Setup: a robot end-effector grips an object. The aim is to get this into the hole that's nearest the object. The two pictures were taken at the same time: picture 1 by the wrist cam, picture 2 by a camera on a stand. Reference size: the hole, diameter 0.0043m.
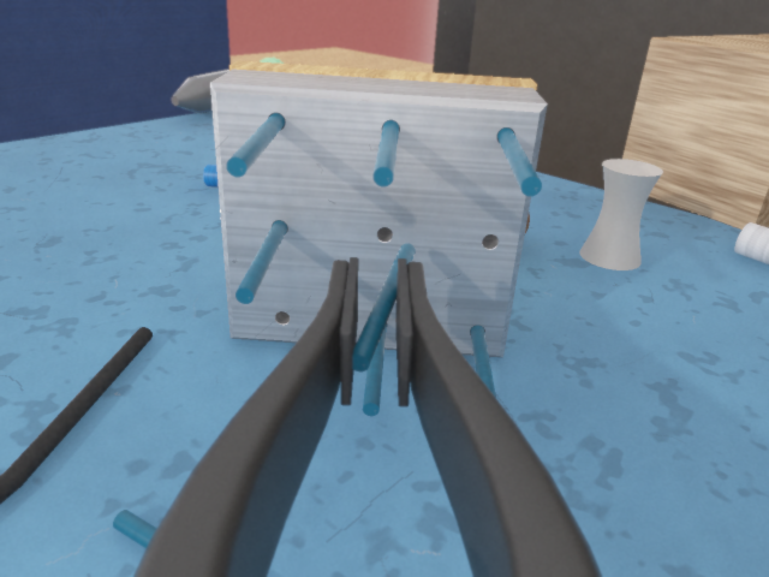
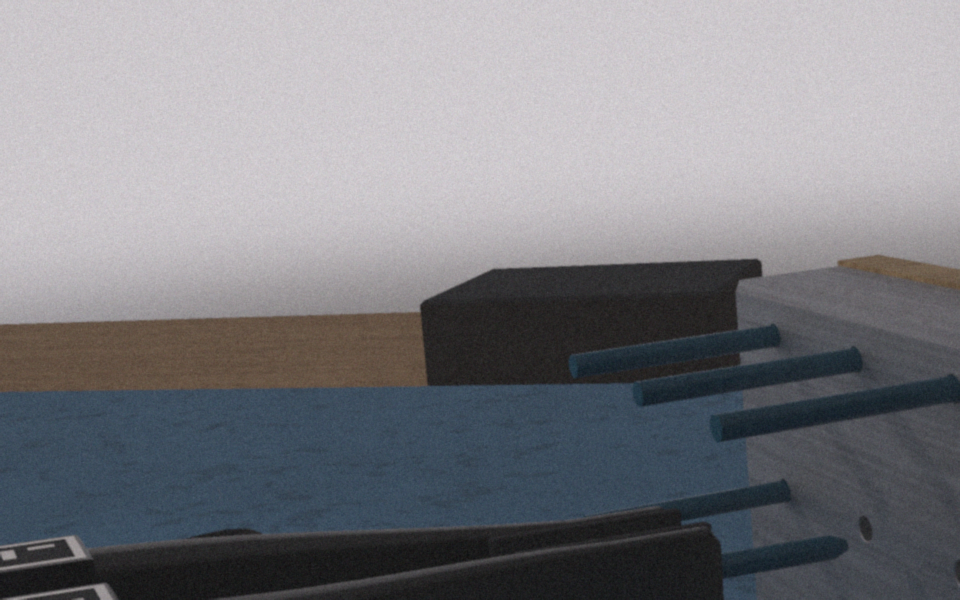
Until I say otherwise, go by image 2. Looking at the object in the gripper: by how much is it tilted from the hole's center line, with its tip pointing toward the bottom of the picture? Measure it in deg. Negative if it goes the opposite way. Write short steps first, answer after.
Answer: Tip at (846, 544)
10 mm back along its center line: (787, 555)
If it were straight, that would be at (791, 555)
The difference has a component of 1.1 px toward the top of the picture
At about 6.29 px/mm, that's 1.1 / 6.29 = 0.2 mm
Its rear end leans asin(0.2 / 10) = 1° that way, so its tip points toward the bottom of the picture
So: 1
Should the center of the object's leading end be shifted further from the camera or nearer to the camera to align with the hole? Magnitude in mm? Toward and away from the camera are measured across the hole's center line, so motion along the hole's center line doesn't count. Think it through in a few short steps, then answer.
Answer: Image 2: tip at (846, 544), hole at (865, 529)
Image 1: tip at (409, 246), hole at (384, 234)
Let g be the gap along the axis, d the offset away from image 2's camera, and s the offset downward in image 2
s ≈ 1.9 mm
In image 2 it looks 3.5 mm out along the axis: 0.89 g + 0.46 d = 3.5
In image 1 it looks 6.7 mm across the axis (right is positive): -0.92 d + 0.38 s = 6.7
Solving: g = 7.3 mm, d = -6.5 mm
So: further, 6.5 mm
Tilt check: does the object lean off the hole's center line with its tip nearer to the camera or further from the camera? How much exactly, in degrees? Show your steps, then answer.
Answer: If it were straight, the object would be seen about 63° from end-on
It's seen about 73° from end-on
Its rear end leans 73 - 63 = 10° further from the camera, so its tip points nearer to the camera
So: nearer, 10°
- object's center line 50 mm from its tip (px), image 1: (361, 357)
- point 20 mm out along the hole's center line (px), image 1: (381, 267)
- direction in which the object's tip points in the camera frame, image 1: [0.22, -0.49, 0.85]
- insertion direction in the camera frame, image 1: [0.05, -0.47, 0.88]
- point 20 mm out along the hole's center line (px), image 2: (757, 549)
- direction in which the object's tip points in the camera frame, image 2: [0.98, -0.15, 0.12]
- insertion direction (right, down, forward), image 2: [0.95, -0.13, 0.29]
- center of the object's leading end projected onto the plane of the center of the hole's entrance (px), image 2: (886, 537)
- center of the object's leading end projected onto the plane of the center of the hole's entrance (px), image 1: (409, 235)
